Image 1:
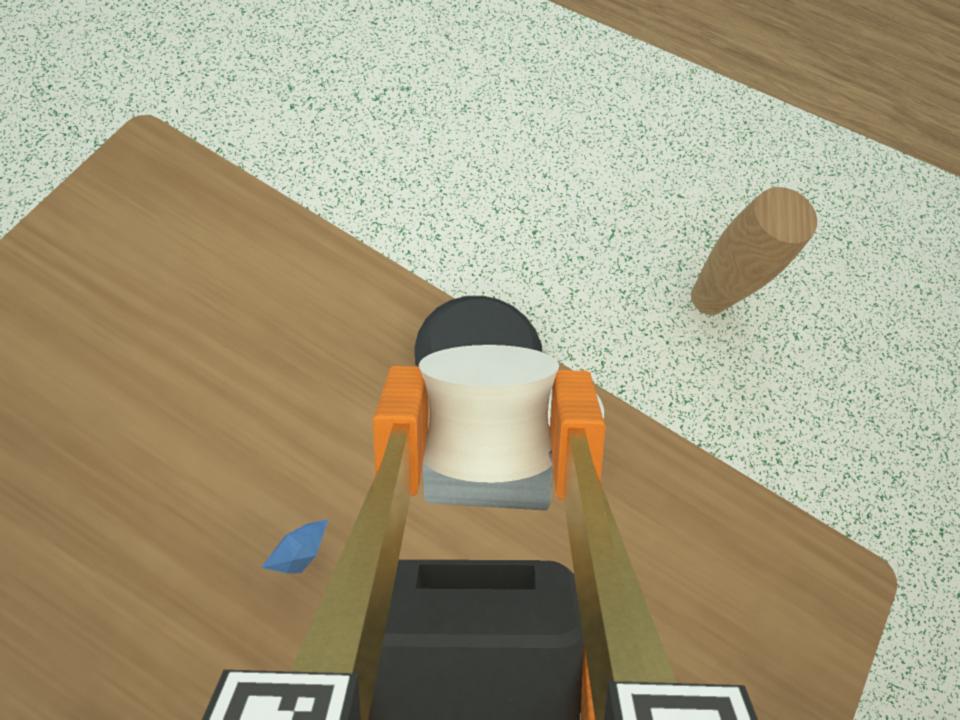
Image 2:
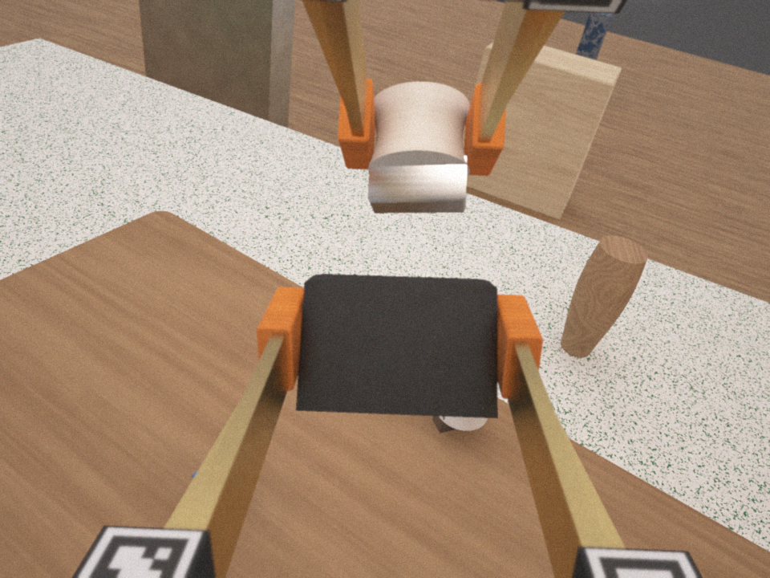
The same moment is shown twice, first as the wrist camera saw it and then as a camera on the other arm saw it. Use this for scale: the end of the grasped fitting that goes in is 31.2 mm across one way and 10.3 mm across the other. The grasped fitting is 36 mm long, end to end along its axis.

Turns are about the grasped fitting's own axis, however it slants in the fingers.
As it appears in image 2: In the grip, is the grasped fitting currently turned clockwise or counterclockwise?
Counterclockwise
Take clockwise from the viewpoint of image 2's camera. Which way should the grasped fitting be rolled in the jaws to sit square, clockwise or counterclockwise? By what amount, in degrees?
Clockwise, 6 degrees
